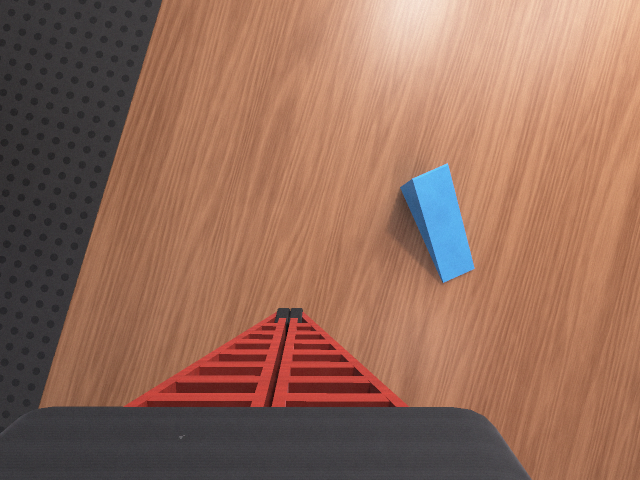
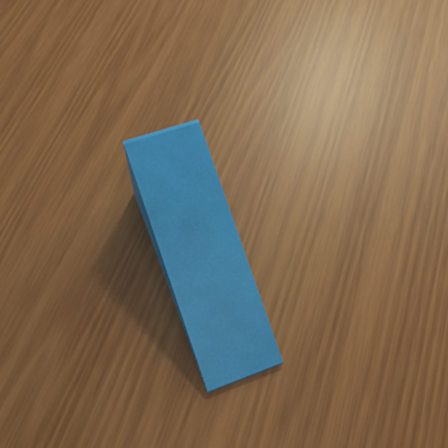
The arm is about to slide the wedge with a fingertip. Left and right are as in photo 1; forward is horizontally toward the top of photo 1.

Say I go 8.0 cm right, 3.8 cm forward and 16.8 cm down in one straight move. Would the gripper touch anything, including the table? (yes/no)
no
